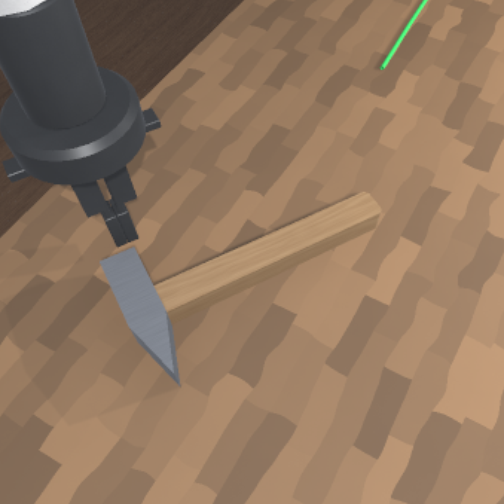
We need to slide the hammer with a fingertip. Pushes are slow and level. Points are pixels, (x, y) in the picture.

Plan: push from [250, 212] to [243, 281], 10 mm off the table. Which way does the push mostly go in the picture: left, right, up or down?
down

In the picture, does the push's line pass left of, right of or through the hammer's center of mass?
Right of it

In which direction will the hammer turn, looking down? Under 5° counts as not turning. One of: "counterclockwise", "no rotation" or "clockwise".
clockwise
